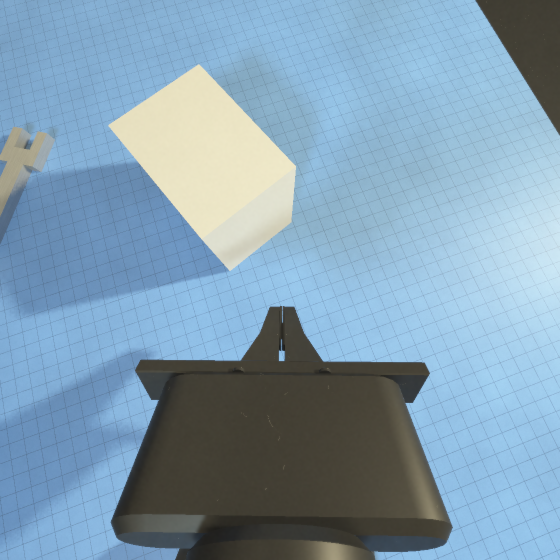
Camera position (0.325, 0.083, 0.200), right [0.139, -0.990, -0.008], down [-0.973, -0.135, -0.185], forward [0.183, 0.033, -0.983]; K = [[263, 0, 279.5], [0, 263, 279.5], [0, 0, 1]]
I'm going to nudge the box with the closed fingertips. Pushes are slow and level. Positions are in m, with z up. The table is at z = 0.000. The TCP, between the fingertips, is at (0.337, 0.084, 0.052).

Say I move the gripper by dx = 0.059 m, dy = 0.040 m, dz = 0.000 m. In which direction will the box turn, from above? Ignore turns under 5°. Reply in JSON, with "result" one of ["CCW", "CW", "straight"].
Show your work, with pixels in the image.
The push goes from (282, 308) to (229, 204).
In the image, it goes mostly up.
The center of mass is at (216, 182). Projected to the push's height, it's at (211, 170).
The push's line passes through the center of mass.
Pushing up, through the center of mass, slides it with almost no turn.
Answer: {"result": "straight"}
